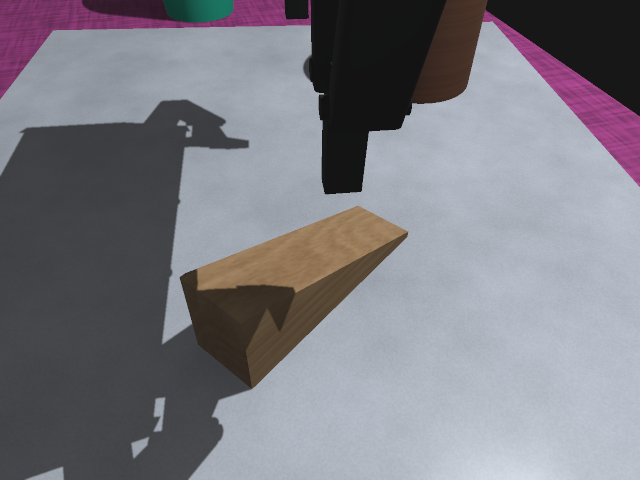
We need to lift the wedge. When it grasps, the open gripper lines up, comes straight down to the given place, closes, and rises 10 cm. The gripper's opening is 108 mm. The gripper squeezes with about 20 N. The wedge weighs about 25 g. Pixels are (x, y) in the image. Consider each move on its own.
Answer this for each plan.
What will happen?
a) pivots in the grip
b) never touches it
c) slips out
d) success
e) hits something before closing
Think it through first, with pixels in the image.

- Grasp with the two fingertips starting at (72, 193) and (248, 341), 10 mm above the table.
Way in: a finger hits the wedge at (244, 316).
Answer: e

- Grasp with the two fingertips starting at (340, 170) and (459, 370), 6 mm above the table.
Way in: clear.
The fingers overlap it by 4 mm from their tips.
They meet a corner or a slope.
That's too steep for friction to hold.
Answer: c

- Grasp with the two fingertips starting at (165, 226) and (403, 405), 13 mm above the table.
Way in: clear.
The fingers overlap it by 16 mm from their tips.
Width at the pads: 25 mm
Once gripped, the pads press on it head-on.
Weight: about 25 g
Center of mass: (290, 284), 12 mm horizontally from the middle of where it's gripped
The pads can hold that.
Answer: d

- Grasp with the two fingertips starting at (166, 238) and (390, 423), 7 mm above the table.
Way in: clear.
The fingers overlap it by 23 mm from their tips.
Width at the pads: 25 mm
Once gripped, the pads press on it head-on.
Weight: about 25 g
Center of mass: (290, 284), 14 mm horizontally from the middle of where it's gripped
The pads can hold that.
Answer: d

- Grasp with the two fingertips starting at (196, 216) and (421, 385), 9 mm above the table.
Way in: clear.
The fingers overlap it by 16 mm from their tips.
Width at the pads: 25 mm
Once gripped, the pads press on it head-on.
Weight: about 25 g
Center of mass: (290, 284), 1 mm horizontally from the middle of where it's gripped
The pads can hold that.
Answer: d
